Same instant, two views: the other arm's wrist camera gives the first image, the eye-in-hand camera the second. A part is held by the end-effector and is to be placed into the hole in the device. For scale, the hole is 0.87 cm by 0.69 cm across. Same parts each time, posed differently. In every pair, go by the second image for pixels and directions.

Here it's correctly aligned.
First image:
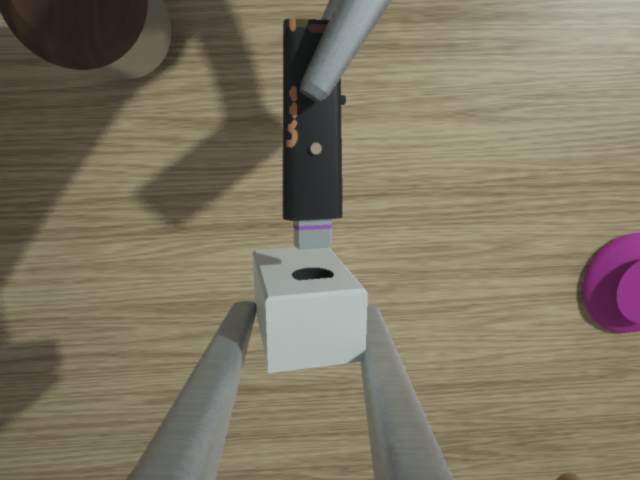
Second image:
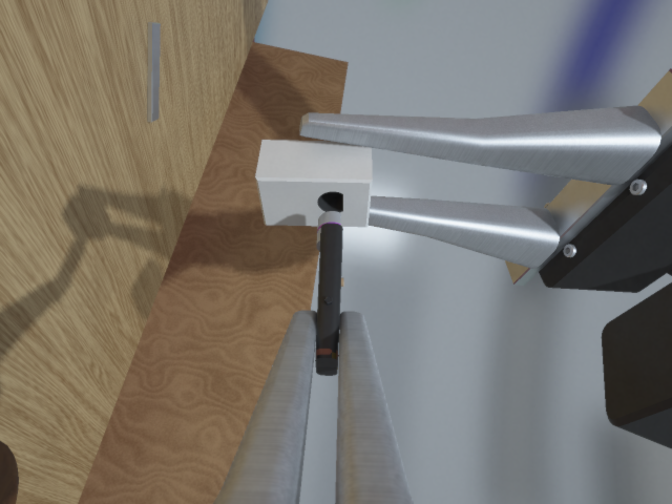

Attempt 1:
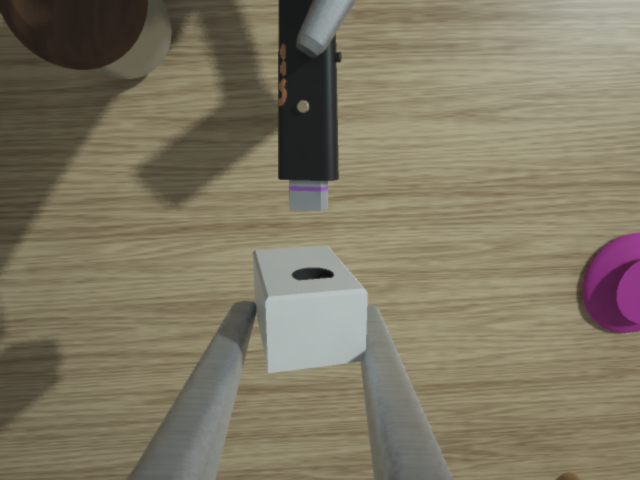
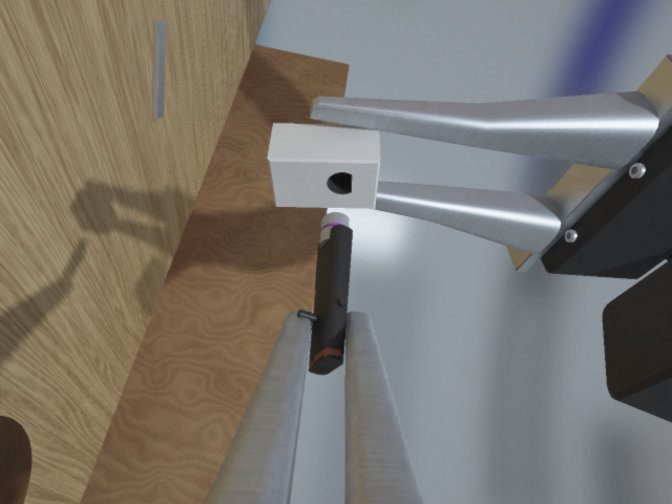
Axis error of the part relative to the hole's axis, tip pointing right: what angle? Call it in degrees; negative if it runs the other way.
1.8
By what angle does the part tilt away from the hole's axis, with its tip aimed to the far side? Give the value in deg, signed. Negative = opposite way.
0.2
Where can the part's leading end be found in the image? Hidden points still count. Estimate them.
(336, 221)

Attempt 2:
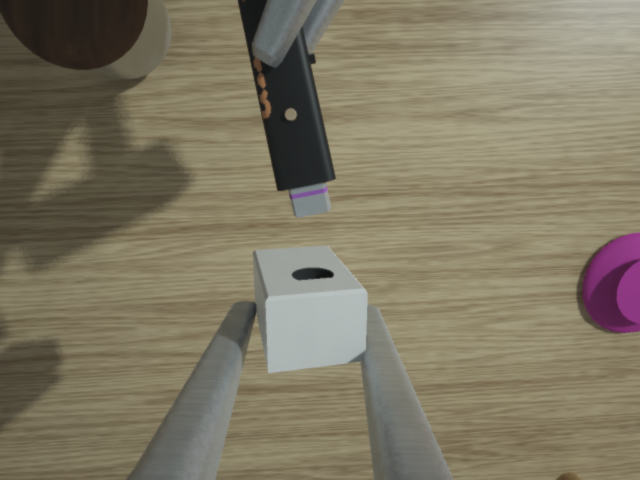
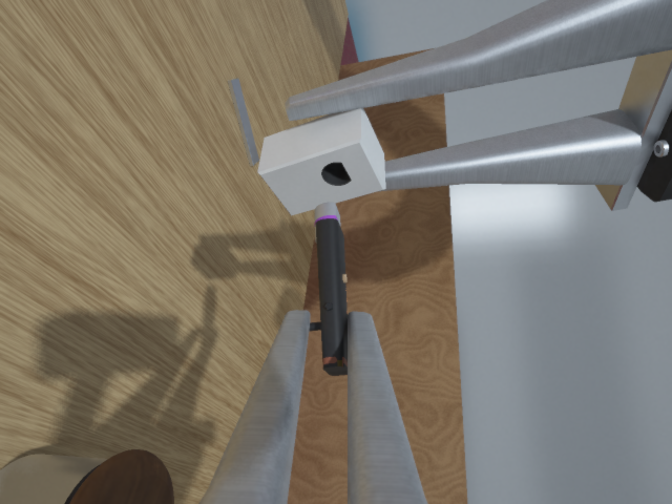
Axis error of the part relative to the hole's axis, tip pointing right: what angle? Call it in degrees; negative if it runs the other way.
-4.9
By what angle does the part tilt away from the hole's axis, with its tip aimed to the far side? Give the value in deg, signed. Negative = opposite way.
-10.7
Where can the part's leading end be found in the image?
(329, 209)

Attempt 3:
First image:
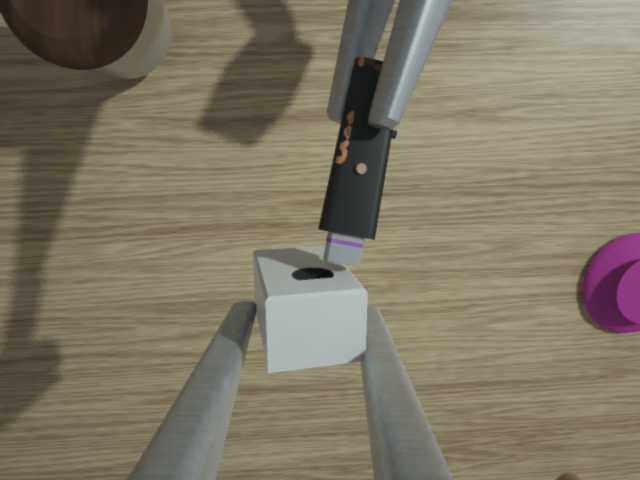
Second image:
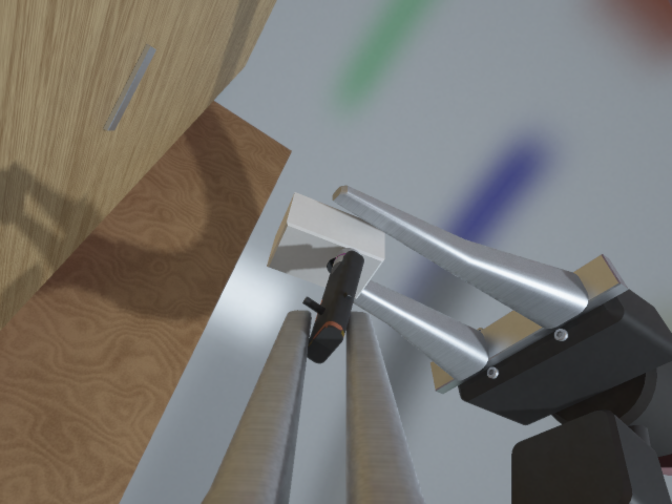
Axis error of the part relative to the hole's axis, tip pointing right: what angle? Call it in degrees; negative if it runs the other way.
5.2
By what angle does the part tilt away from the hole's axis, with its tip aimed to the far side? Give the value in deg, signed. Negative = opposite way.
15.9
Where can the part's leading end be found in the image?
(349, 259)

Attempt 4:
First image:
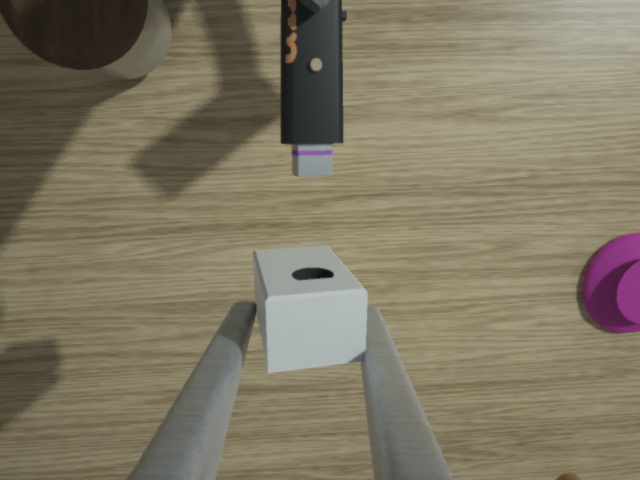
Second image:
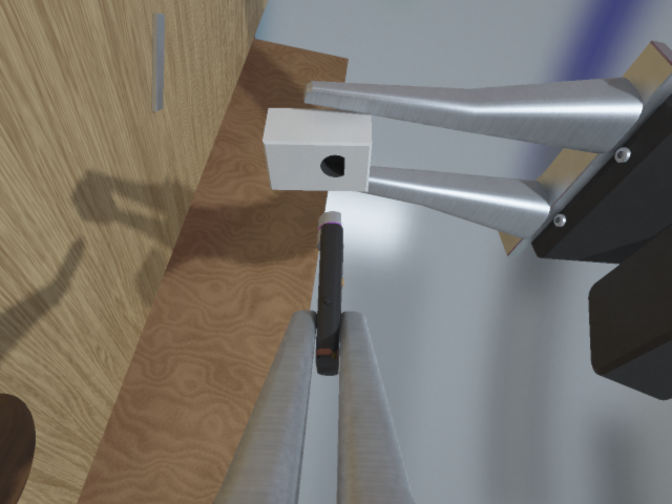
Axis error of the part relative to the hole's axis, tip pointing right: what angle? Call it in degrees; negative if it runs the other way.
0.0
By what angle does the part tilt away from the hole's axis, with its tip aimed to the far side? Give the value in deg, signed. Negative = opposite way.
0.0
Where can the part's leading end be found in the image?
(333, 220)

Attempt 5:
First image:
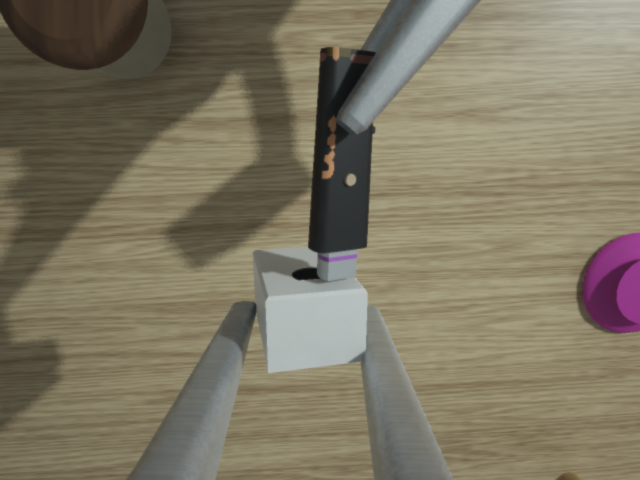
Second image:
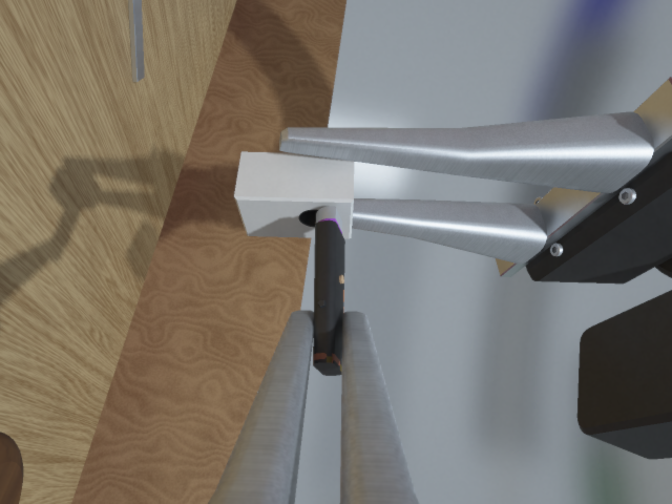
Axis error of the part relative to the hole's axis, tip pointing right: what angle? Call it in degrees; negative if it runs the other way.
-1.0
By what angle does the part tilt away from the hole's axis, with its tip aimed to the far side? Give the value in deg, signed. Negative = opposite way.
2.2
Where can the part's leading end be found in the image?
(330, 214)
